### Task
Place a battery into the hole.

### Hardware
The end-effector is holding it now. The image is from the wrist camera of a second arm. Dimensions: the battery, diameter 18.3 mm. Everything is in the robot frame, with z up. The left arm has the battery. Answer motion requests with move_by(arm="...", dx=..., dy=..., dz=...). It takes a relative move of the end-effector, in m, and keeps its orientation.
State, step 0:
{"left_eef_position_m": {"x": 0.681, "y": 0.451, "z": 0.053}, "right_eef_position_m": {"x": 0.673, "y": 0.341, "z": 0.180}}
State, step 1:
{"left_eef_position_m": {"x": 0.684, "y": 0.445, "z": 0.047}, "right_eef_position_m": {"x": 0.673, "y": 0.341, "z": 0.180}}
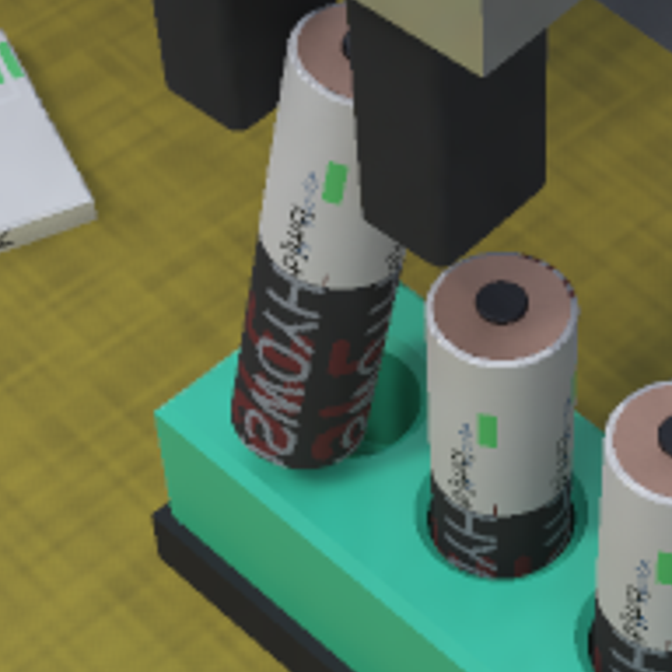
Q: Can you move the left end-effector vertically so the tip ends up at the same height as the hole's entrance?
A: move_by(arm="left", dx=0.000, dy=0.000, dz=-0.005)
